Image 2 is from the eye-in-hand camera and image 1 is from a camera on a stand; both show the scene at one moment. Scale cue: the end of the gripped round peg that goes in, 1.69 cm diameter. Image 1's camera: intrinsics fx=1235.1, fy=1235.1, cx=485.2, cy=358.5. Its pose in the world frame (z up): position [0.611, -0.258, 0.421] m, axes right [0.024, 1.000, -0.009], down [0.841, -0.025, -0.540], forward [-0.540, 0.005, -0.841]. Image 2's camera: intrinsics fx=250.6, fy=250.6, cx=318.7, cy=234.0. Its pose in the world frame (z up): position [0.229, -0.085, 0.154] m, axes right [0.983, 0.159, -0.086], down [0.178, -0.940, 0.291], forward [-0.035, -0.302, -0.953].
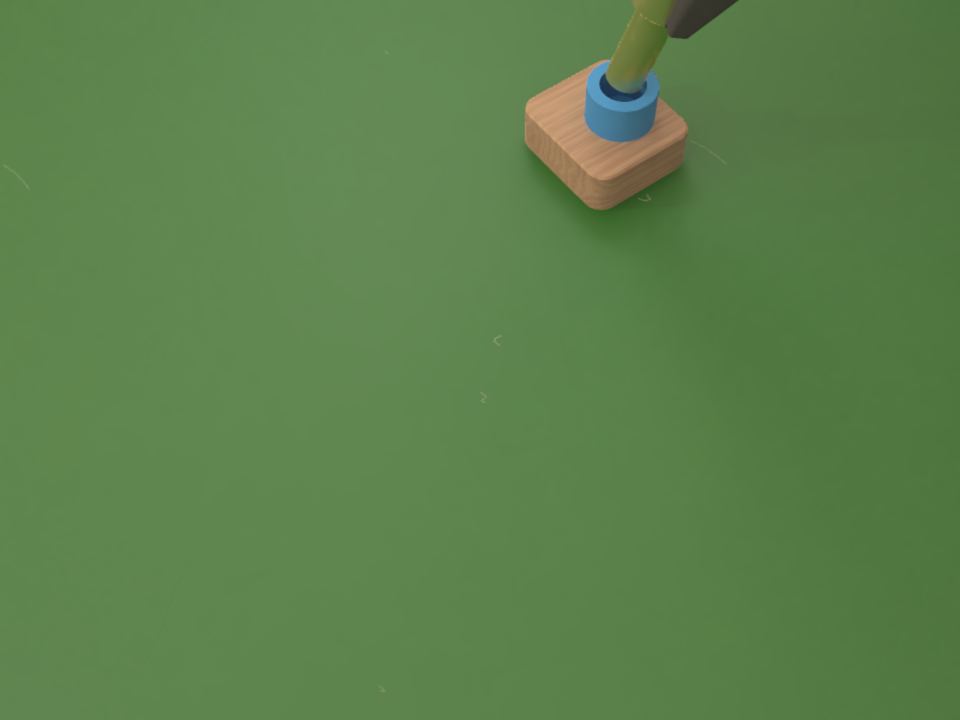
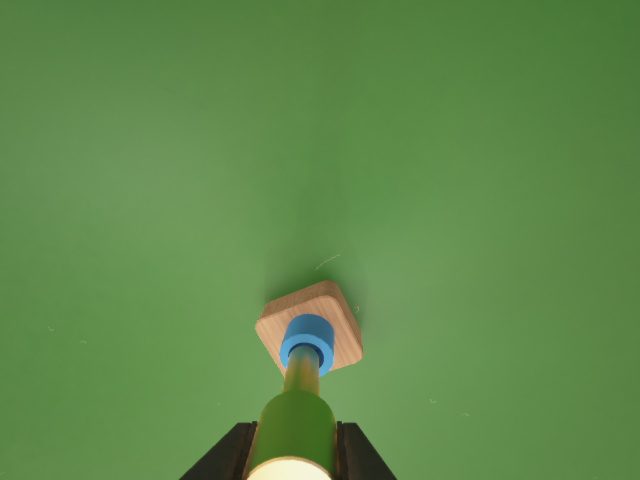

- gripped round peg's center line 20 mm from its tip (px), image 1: (640, 46)
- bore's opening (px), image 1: (623, 84)
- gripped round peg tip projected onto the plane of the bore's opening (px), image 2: (304, 356)
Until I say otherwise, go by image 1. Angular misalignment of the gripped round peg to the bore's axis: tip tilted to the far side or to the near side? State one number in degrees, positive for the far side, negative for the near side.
0.5
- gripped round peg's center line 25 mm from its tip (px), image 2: (300, 389)
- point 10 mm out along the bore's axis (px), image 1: (625, 67)
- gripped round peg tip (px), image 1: (623, 79)
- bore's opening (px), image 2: (306, 357)
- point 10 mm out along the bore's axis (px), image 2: (303, 372)
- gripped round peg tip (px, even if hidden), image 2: (303, 359)
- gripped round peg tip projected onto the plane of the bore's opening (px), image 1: (623, 82)
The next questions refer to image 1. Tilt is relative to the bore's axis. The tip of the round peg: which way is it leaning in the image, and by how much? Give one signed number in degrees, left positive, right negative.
15.1°
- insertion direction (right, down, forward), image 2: [0.09, -0.29, 0.95]
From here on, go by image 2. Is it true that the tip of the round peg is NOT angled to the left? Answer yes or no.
no
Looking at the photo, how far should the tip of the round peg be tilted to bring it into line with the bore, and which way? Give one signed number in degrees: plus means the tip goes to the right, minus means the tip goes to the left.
2.9°
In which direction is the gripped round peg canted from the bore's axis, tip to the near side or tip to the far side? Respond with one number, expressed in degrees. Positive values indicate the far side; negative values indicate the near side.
14.9
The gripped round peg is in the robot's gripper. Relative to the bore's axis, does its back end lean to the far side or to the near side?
near side
